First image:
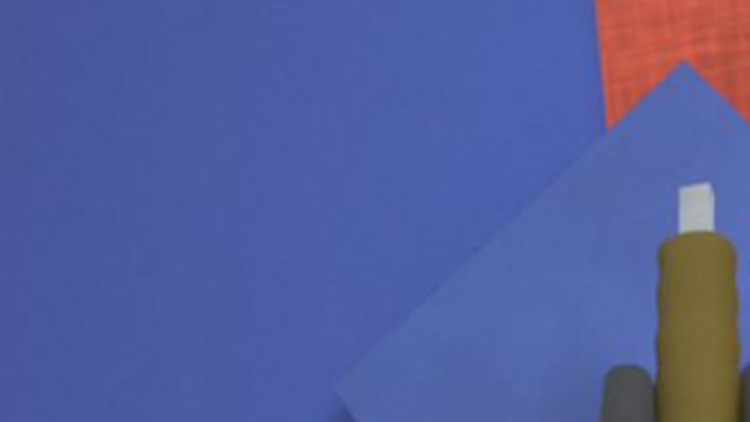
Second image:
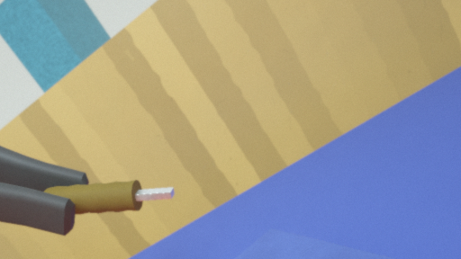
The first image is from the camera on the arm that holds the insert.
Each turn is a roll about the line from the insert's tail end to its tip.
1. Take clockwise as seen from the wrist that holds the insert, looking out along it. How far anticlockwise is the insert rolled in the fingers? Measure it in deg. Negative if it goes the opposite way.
+13
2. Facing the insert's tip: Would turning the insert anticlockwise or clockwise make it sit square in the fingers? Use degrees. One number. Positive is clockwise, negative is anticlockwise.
-13
